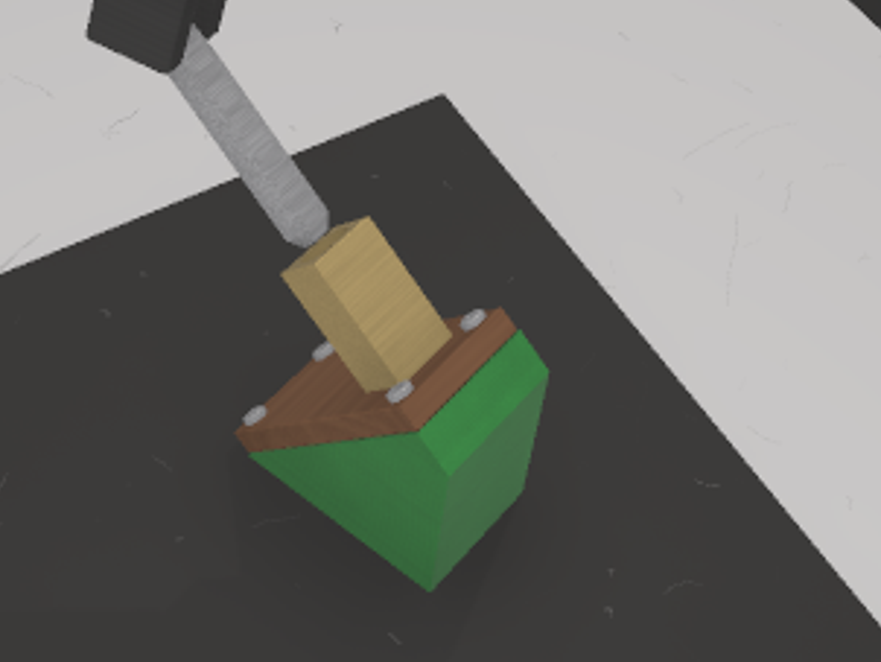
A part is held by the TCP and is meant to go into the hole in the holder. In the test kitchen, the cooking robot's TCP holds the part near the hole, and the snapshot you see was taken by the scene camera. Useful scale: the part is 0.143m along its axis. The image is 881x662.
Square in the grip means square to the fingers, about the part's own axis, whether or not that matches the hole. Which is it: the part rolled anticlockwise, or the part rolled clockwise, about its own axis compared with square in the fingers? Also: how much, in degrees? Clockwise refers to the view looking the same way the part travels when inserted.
clockwise, 25 deg
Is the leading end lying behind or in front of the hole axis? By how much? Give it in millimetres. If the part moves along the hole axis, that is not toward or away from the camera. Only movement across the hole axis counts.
Hard to tell from this view: somewhere between 8.0 mm in front and 7.0 mm behind. A closer look or another angle would help.
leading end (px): [315, 238]
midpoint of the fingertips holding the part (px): [152, 34]
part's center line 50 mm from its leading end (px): [196, 69]
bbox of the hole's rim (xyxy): [300, 227, 348, 263]
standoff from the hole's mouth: 2.5 mm
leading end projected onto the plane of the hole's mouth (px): [321, 246]
